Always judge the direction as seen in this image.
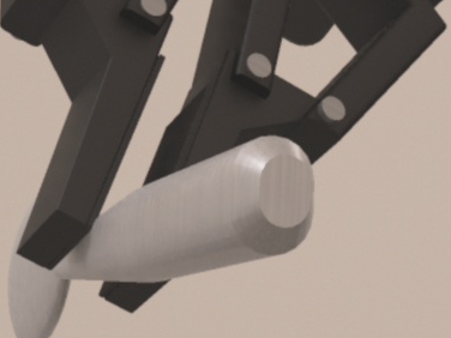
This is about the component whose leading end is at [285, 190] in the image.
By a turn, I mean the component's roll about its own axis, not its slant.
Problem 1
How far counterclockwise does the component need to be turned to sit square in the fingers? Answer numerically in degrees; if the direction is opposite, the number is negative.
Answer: -24
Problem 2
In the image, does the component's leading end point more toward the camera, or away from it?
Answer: toward
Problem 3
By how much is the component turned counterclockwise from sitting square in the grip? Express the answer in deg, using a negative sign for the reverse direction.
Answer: 24
